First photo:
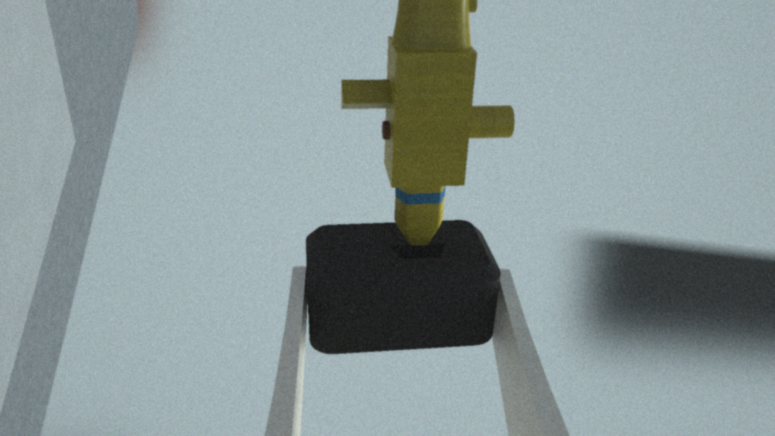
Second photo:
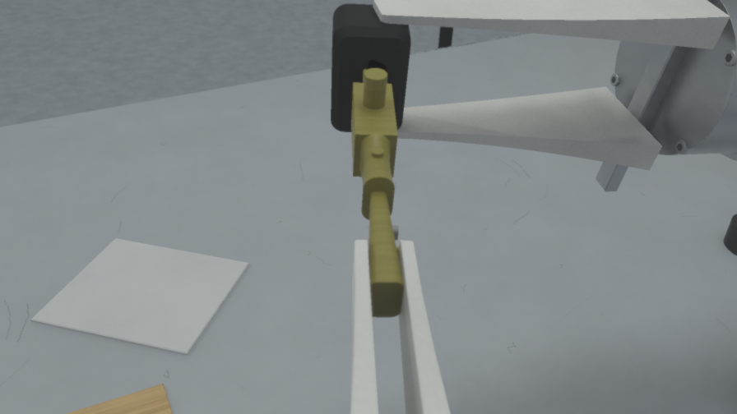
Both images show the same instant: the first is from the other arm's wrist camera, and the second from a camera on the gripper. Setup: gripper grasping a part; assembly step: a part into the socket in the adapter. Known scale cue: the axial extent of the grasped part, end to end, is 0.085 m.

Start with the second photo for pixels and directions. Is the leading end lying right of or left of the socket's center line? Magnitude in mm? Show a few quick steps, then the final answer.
Leading end at (368, 76), socket at (376, 77)
Gap along the axis ≈ 0.2 mm
Pushed straight in, it lands at (368, 76)
Its miss has a component of 7.7 px left
Scale that way ≈ 3.42 px/mm
Offset = 7.7 / 3.42 = 2.3 mm
So: 2.3 mm left
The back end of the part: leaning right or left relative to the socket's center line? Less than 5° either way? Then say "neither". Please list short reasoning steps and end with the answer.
Leading end at (368, 76)
50 mm back along its center line: (376, 186)
If it were straight, that would be at (374, 186)
The difference has a component of 2.0 px right
At about 4.27 px/mm, that's 2.0 / 4.27 = 0.5 mm
Its back end leans asin(0.5 / 50) = 1° that way, so its leading end points left
So: neither
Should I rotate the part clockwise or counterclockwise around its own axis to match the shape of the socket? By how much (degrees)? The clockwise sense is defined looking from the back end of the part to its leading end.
0°
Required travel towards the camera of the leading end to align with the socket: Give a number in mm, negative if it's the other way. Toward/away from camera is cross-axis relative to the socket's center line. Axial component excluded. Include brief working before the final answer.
The second photo: leading end at (368, 76), socket at (376, 77)
The first photo: leading end at (418, 242), socket at (419, 249)
Let g be the gap along the axis, d the offset away from the second photo's camera, and s the offset to the right in the second photo
s ≈ -2.3 mm
In the second photo it looks -0.4 mm out along the axis: 0.51 g + 0.86 d + 0.01 s = -0.4
In the first photo it looks 1.3 mm out along the axis: 0.86 g - 0.16 d - 0.49 s = 1.3
Solving: g = 0.1 mm, d = -0.5 mm
So: -0.5
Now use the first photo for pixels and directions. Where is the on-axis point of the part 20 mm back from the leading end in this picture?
(424, 147)
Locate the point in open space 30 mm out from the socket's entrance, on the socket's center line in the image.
(428, 98)
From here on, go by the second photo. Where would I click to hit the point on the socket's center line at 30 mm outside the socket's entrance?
(381, 137)
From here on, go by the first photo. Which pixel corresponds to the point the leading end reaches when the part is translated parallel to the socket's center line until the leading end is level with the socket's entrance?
(418, 243)
